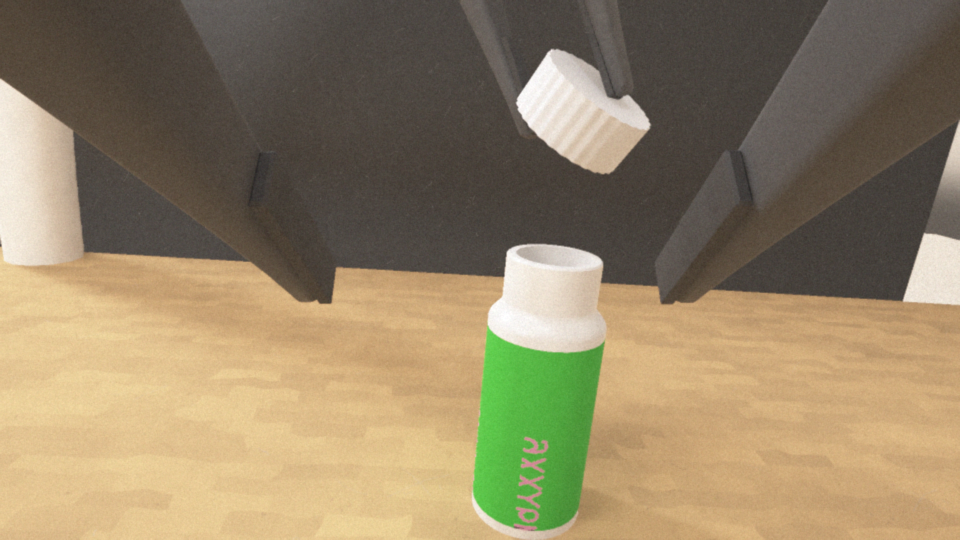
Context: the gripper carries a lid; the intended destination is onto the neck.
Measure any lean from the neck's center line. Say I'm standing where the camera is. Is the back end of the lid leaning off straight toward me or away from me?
Toward
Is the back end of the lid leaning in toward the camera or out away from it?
toward
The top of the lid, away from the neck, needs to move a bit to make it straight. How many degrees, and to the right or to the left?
30° to the left
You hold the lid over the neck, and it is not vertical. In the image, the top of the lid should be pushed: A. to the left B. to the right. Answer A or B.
A
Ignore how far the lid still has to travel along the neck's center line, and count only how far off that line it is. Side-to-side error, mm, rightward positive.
-1.3 mm
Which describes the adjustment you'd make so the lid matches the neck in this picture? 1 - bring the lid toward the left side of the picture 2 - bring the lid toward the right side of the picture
2
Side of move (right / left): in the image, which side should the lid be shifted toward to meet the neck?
Right
